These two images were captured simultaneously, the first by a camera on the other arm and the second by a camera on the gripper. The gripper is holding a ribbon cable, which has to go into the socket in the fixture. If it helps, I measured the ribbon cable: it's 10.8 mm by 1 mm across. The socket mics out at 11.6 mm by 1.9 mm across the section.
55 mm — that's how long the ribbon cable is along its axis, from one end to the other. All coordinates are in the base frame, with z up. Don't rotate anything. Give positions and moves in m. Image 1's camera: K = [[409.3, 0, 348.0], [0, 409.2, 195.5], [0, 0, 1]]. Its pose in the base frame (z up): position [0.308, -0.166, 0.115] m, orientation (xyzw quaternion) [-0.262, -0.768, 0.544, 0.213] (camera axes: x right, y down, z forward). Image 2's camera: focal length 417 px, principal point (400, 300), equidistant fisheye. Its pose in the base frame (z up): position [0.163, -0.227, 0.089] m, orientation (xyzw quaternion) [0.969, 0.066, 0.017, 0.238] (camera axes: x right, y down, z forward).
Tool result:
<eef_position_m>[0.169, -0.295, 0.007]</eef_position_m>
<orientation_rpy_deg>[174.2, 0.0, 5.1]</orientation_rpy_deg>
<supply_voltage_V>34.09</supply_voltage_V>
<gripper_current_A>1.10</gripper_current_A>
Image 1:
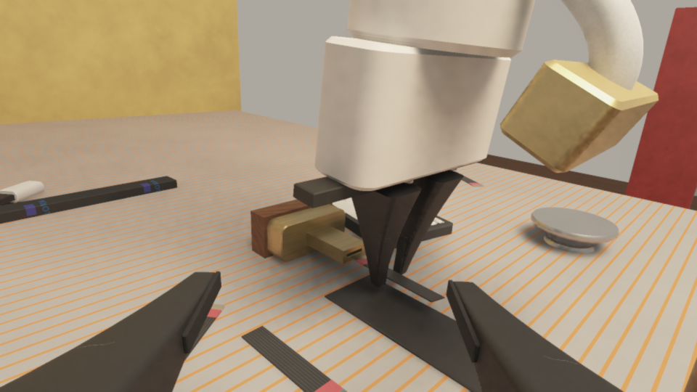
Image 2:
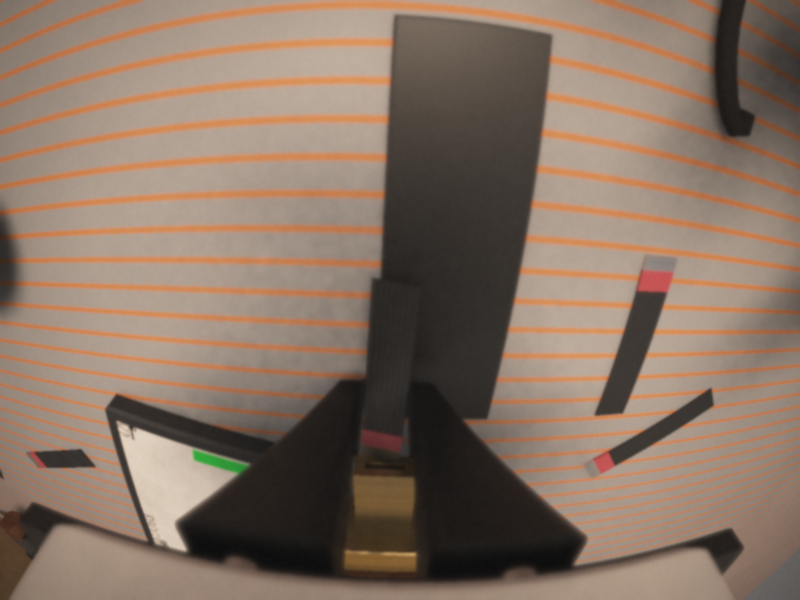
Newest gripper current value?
1.10 A

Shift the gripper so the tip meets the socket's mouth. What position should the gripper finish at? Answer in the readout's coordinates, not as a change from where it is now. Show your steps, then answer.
Now at [0.169, -0.295, 0.007]
Move by [0.002, -0.001, 0.003]
x: 0.169 + 0.002 = 0.171
y: -0.295 - 0.001 = -0.296
z: 0.007 + 0.003 = 0.010
Answer: [0.171, -0.296, 0.010]
